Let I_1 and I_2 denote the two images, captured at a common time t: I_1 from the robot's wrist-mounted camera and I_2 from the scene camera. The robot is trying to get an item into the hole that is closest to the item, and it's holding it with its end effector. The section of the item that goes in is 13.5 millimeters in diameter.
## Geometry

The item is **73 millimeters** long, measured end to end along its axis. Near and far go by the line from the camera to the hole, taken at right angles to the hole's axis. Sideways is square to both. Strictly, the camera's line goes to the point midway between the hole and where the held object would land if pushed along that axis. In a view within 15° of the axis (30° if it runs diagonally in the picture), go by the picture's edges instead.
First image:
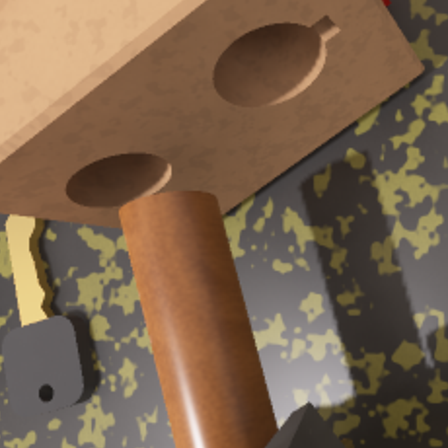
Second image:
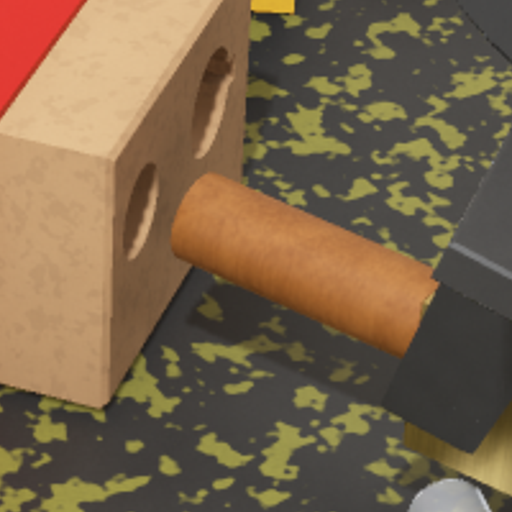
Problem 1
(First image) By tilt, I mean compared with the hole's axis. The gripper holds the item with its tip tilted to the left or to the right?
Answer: The tip is tilted to the right.
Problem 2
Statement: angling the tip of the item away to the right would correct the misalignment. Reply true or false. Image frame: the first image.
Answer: false
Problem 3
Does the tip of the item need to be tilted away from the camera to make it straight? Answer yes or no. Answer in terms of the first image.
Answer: yes
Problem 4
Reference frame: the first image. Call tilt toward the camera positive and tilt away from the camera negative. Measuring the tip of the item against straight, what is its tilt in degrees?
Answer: +9°
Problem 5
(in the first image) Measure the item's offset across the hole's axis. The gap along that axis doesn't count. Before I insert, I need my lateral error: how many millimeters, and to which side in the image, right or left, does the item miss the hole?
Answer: 4.4 mm, right
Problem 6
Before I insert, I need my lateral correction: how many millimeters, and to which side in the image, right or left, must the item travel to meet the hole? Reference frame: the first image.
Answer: 4.4 mm, left
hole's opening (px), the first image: [121, 181]
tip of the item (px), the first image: [170, 206]
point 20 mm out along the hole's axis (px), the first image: [177, 290]
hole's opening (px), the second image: [140, 210]
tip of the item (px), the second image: [197, 216]
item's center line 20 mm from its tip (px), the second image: [313, 267]
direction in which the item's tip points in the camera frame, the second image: [-0.81, -0.41, 0.42]
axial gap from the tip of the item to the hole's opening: 7.2 mm
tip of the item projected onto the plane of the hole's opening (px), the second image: [150, 204]
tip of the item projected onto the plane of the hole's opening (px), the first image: [151, 168]
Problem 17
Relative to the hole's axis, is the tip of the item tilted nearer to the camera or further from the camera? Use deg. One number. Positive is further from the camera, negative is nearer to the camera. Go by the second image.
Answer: 11
